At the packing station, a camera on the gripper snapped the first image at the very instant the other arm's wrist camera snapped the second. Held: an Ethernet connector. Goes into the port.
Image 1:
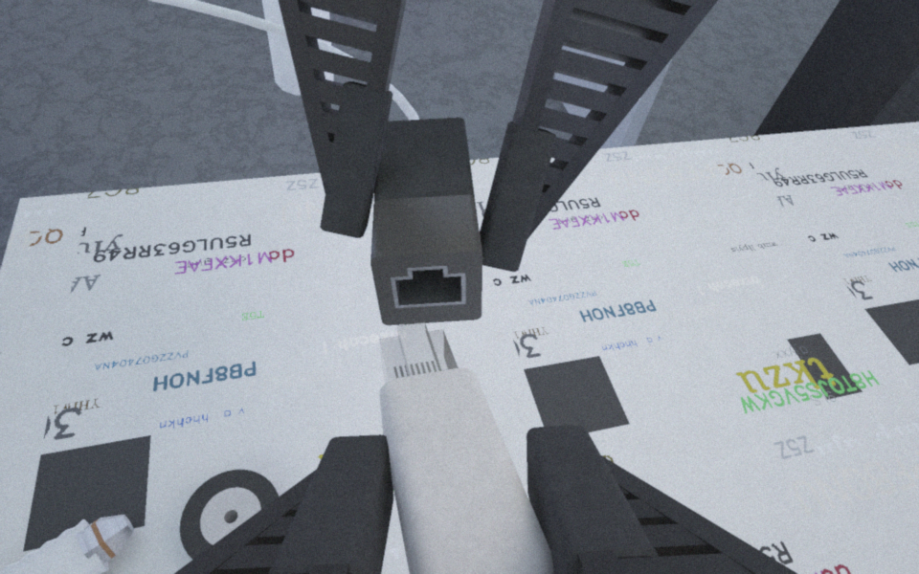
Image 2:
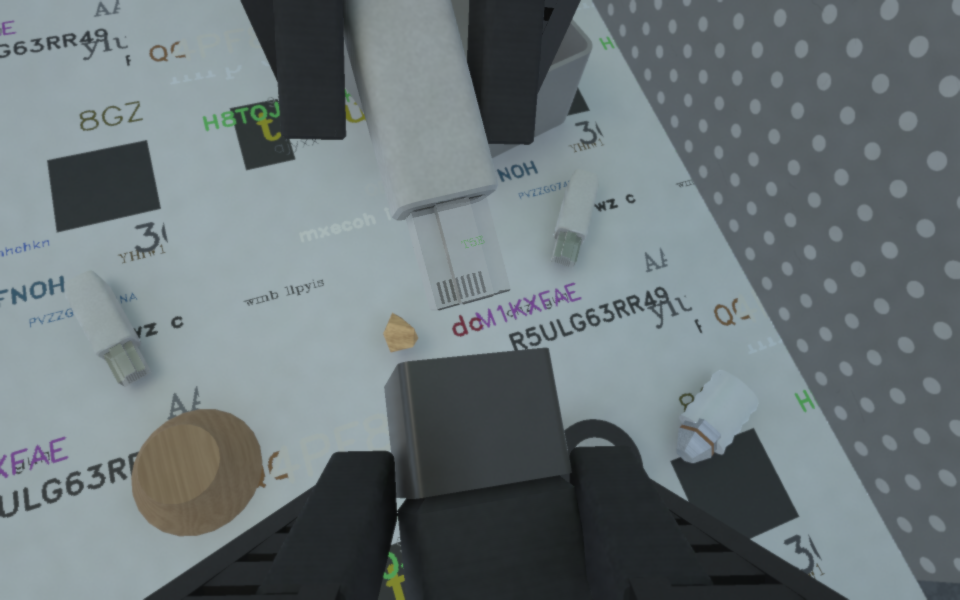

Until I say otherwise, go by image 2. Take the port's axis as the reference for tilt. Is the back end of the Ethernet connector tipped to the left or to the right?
left

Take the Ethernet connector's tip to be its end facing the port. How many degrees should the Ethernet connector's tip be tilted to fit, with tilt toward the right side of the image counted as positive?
-6°

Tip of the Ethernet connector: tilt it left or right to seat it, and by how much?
Left by 6°

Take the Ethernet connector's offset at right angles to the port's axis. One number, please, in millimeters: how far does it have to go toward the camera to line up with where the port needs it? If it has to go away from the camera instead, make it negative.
+4 mm

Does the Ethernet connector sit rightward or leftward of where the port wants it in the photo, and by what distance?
Rightward, 3 mm

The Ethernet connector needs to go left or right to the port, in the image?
Left

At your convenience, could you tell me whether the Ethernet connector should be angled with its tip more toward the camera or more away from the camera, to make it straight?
Toward

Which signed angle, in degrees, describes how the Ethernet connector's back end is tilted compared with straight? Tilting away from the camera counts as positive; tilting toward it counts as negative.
-18°

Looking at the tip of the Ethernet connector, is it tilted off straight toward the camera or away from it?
Away
